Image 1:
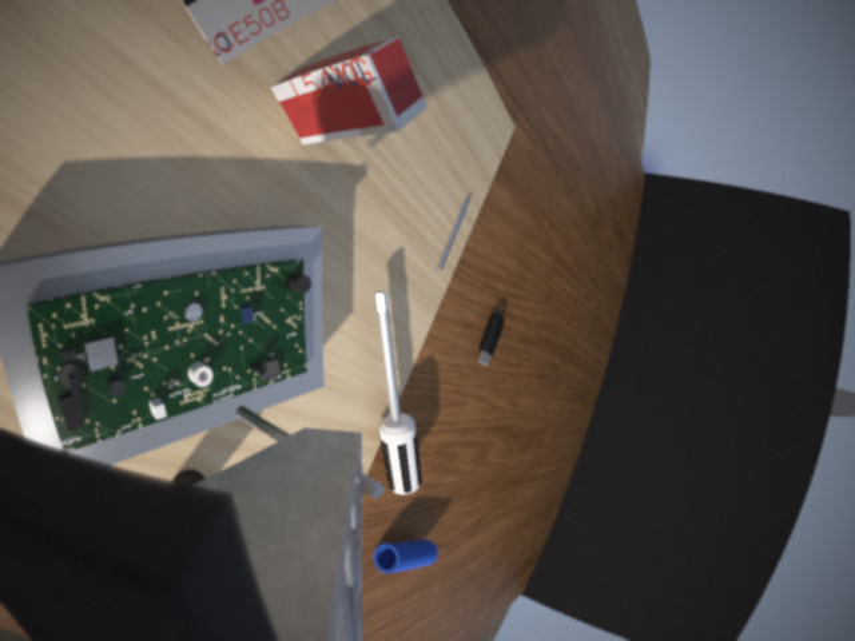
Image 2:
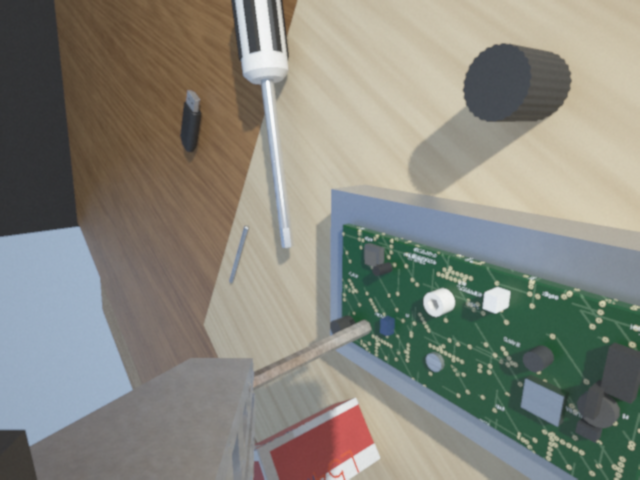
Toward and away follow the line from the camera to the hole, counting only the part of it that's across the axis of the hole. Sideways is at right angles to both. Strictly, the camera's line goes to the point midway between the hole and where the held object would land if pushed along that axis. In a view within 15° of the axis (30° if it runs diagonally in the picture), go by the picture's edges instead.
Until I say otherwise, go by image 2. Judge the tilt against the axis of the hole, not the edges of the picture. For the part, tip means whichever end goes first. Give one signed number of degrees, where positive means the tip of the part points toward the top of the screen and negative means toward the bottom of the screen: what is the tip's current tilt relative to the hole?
3.3

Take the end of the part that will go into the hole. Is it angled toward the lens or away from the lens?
Toward the lens

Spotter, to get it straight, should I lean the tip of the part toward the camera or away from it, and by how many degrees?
Away from the camera, 3.0°

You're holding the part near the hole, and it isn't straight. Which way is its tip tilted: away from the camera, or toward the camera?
toward

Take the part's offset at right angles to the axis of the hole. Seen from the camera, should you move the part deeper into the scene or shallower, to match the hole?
Deeper

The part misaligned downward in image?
No
